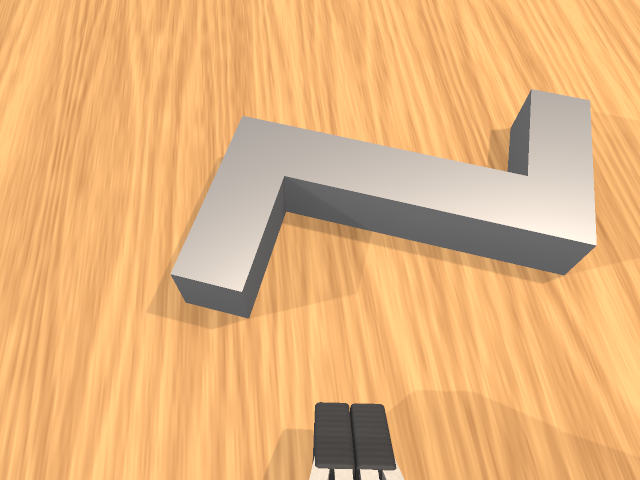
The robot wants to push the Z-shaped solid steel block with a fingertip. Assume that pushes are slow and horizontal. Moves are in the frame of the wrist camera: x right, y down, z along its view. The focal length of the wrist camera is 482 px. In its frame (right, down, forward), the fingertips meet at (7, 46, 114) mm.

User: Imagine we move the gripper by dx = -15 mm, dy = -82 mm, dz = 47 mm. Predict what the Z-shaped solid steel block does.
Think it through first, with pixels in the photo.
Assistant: The push goes from (347, 433) to (294, 130).
In the photo, it goes mostly up.
The center of mass is at (401, 194).
The push's line passes left of the center of mass.
Pushing up, left of the center of mass, turns it clockwise.
Answer: It slides, and turns clockwise by about 25° (seen from above).

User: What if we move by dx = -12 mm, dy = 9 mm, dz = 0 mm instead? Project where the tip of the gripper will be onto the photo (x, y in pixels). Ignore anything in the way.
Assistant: (296, 469)
